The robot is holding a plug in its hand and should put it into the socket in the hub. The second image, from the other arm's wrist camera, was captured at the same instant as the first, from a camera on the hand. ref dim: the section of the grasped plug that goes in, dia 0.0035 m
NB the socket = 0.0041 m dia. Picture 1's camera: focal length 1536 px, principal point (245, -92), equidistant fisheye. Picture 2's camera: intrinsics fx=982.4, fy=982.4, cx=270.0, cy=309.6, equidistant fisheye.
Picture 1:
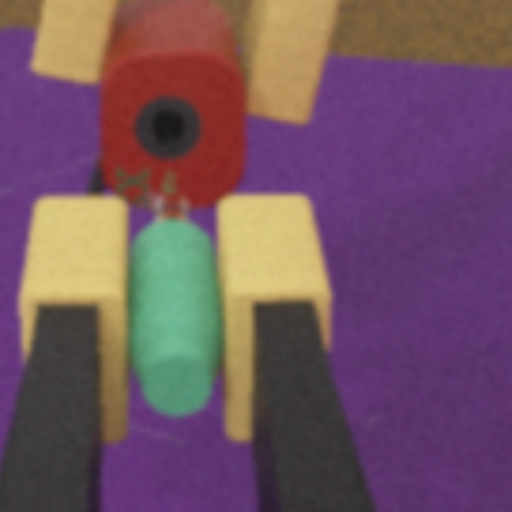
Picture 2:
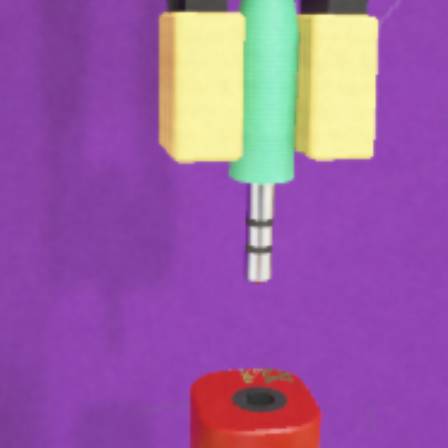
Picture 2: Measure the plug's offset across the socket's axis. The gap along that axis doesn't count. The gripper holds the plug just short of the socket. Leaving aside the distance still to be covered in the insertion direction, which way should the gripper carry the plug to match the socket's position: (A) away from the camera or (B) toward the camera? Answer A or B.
B
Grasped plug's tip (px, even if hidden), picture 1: (170, 206)
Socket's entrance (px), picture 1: (168, 127)
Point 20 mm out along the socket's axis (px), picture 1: (170, 191)
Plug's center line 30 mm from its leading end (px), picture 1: (175, 336)
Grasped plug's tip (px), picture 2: (257, 280)
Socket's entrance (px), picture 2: (259, 399)
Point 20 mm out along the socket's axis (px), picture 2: (264, 257)
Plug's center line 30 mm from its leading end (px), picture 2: (266, 49)
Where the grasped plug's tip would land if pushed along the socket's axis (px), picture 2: (253, 388)
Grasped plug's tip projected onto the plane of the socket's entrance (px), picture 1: (169, 155)
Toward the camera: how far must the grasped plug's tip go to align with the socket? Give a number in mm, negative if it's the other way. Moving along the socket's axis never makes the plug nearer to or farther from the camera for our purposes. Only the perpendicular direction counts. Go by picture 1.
3.2
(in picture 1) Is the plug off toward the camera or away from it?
away
